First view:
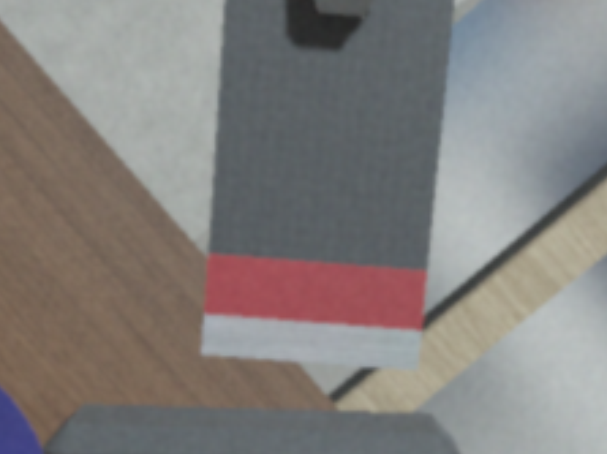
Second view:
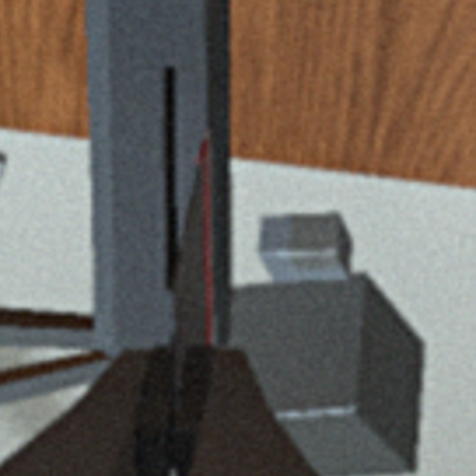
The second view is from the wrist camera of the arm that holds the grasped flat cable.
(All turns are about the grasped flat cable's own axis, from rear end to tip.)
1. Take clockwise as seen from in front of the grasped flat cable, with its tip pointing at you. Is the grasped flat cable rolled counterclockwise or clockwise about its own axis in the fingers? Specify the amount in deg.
0.0°
